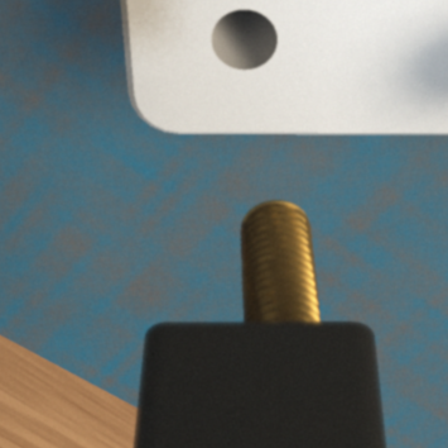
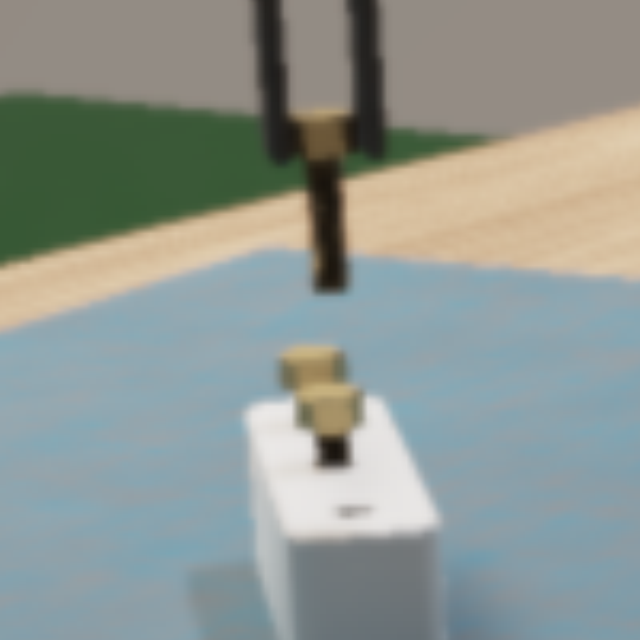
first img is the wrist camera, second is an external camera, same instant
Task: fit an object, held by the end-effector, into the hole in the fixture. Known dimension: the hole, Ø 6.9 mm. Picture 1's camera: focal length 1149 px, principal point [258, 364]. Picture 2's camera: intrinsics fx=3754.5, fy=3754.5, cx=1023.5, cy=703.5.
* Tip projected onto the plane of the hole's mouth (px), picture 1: [272, 35]
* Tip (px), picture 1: [275, 226]
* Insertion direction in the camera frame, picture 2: [0.01, 0.95, 0.31]
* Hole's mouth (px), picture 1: [244, 40]

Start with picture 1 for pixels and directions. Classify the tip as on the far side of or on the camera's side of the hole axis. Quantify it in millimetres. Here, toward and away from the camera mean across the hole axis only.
Camera's side, 1 mm
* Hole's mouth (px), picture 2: [351, 511]

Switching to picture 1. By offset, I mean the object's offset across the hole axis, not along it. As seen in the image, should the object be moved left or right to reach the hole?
Left
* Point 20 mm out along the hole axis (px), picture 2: [343, 377]
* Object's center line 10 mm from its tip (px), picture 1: [280, 306]
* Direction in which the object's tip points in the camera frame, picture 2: [0.01, 0.96, 0.28]
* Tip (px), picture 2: [331, 291]

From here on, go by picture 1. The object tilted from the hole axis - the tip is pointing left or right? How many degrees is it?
Left, 1.9°

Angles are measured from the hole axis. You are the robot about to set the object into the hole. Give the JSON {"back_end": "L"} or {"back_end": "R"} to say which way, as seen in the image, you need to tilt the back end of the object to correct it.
{"back_end": "L"}
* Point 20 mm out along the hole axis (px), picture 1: [242, 149]
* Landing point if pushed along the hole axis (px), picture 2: [346, 506]

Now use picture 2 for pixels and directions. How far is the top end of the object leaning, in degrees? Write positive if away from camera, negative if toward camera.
+1.9°

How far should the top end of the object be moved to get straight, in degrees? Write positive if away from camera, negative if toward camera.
-1.9°
